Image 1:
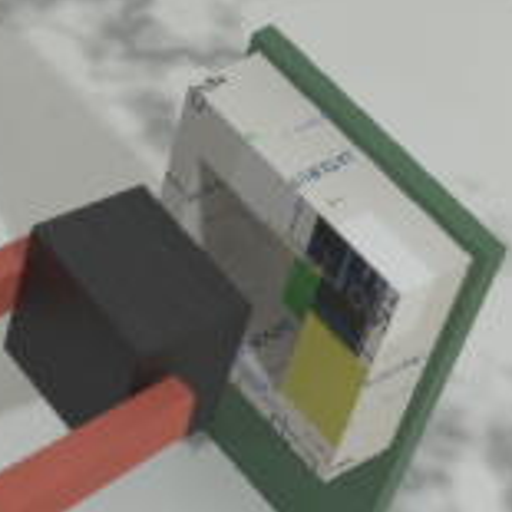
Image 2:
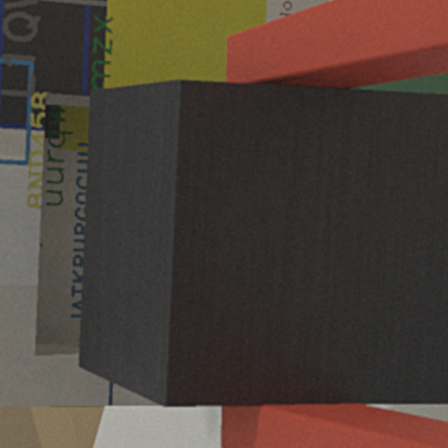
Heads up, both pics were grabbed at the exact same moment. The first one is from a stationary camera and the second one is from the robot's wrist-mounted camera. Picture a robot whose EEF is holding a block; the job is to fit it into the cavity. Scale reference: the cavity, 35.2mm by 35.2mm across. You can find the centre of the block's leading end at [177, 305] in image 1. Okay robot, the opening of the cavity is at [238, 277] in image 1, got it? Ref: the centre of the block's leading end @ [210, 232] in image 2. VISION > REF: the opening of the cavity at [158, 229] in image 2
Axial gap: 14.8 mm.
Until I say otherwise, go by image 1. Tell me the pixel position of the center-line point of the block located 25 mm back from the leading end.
[68, 350]
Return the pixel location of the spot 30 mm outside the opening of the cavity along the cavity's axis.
[112, 338]
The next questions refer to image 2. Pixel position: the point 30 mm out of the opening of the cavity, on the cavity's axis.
[280, 236]
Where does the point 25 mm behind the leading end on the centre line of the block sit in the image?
[318, 247]
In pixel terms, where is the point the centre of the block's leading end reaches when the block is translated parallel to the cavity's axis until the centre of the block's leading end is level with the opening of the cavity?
[156, 229]
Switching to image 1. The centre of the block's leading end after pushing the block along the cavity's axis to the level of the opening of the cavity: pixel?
[238, 276]
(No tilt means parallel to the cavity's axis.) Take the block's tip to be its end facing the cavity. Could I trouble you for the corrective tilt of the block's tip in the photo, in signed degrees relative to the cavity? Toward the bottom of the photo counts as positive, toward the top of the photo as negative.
-3°
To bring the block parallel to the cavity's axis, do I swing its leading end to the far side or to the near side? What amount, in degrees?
near side, 1°
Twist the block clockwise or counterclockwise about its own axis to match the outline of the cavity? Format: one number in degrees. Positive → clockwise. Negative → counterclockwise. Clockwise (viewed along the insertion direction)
1
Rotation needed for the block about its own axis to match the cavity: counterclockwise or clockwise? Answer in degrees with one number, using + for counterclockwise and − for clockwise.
-1
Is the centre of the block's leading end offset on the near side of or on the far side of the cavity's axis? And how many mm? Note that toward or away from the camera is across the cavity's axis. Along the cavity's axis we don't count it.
near side, 0.3 mm
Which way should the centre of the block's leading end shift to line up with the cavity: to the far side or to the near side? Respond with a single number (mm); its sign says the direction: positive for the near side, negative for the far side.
-0.3
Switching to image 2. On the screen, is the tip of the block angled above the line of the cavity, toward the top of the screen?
Yes
